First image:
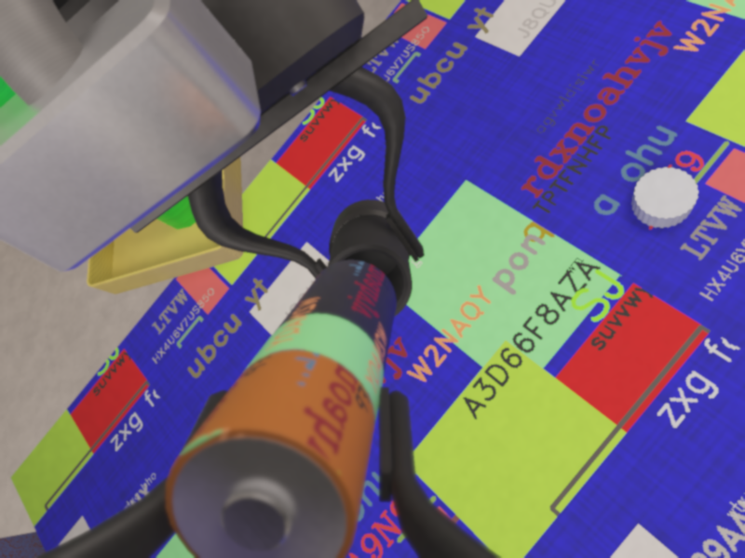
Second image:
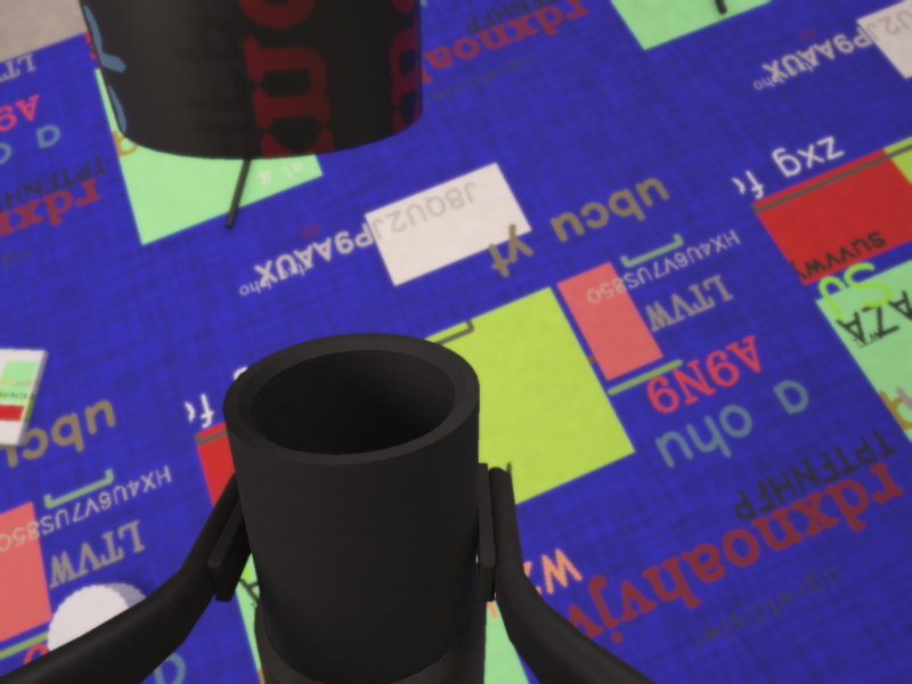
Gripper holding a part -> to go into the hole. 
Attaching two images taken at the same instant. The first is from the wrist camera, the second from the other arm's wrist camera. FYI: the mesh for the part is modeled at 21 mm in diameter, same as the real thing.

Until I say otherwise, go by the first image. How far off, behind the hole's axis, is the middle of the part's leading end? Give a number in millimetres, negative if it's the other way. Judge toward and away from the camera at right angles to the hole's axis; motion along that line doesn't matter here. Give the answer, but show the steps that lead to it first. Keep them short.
The first image: tip at (352, 301), hole at (368, 285)
The second image: tip at (278, 115), hole at (354, 386)
Let g be the gap along the axis, d the offset away from the first image's camera, and s the offset to the right in the first image
s ≈ -3.8 mm
In the first image it looks 4.0 mm out along the axis: 0.41 g + 0.91 d + 0.03 s = 4.0
In the second image it looks 20.1 mm out along the axis: 0.87 g + 0.33 d + 0.38 s = 20.1
Solving: g = 27.8 mm, d = -8.0 mm
Final answer: -8.0
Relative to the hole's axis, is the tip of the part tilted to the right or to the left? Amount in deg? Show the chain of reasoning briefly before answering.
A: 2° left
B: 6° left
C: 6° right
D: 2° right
Tip at (352, 301)
50 mm back along its center line: (303, 413)
If it were straight, that would be at (337, 450)
The difference has a component of 35.9 px to the left
At about 6.83 px/mm, that's 35.9 / 6.83 = 5.3 mm
Its tail end leans asin(5.3 / 50) = 6° that way, so its tip points to the right
Final answer: C
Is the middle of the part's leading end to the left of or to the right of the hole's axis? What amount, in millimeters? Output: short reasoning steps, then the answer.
Tip at (352, 301), hole at (368, 285)
Gap along the axis ≈ 28.0 mm
Pushed straight in, it lands at (357, 259)
Its miss has a component of 12.8 px to the left
Scale that way ≈ 3.36 px/mm
Offset = 12.8 / 3.36 = 3.8 mm
Final answer: Left, 3.8 mm
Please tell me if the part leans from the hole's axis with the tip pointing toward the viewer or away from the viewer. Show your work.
Tip at (352, 301)
50 mm back along its center line: (303, 413)
If it were straight, that would be at (337, 450)
The difference has a component of 32.2 px toward the viewer
At about 5.36 px/mm, that's 32.2 / 5.36 = 6.0 mm
Its tail end leans asin(6.0 / 50) = 7° that way, so its tip points away from the viewer
Final answer: Away
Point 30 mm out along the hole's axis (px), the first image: (366, 336)
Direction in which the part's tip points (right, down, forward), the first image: [0.11, -0.28, 0.95]
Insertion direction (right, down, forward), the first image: [0.01, -0.40, 0.92]
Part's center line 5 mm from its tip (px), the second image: (266, 39)
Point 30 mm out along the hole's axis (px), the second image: (328, 79)
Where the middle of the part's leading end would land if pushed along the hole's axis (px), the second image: (317, 434)
